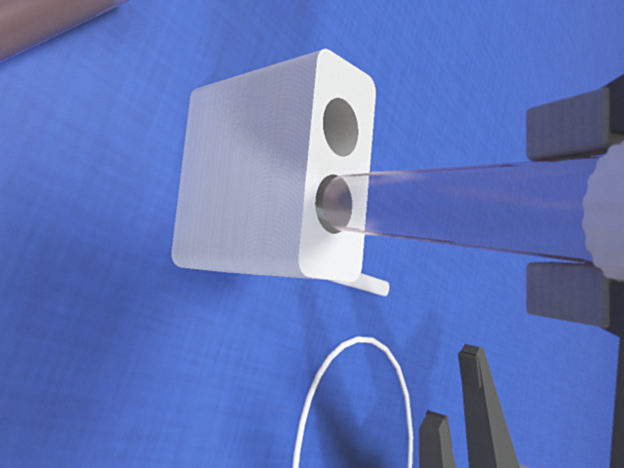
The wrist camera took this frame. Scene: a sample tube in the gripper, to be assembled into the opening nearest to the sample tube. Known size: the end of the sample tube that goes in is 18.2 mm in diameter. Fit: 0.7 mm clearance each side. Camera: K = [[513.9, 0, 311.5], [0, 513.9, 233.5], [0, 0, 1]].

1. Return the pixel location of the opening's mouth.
(334, 204)
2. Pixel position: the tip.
(346, 202)
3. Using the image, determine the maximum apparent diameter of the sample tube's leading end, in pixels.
52 px
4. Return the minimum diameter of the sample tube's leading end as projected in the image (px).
45 px
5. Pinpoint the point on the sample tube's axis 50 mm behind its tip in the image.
(455, 206)
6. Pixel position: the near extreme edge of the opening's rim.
(315, 205)
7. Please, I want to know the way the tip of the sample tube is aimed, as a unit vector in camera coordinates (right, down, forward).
[-0.44, -0.07, 0.89]
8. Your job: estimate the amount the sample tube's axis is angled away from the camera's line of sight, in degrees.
30 degrees
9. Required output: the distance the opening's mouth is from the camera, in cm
16.8 cm
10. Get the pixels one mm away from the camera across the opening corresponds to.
1.9
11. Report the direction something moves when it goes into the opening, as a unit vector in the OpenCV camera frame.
[-0.75, 0.00, 0.66]
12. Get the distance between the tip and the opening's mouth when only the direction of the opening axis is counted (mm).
5.8 mm
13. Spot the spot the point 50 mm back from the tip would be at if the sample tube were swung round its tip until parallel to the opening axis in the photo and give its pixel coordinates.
(504, 195)
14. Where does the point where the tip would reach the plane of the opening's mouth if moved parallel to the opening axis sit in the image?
(332, 203)
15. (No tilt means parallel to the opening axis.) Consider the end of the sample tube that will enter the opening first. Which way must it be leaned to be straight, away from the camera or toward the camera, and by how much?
Toward the camera, 23°
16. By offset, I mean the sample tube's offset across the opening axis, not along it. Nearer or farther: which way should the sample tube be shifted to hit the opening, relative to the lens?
Farther
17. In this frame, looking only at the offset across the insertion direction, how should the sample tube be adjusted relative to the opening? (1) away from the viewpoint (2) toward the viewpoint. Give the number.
1
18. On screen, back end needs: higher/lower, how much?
Higher, 2°
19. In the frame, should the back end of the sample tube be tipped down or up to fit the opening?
up
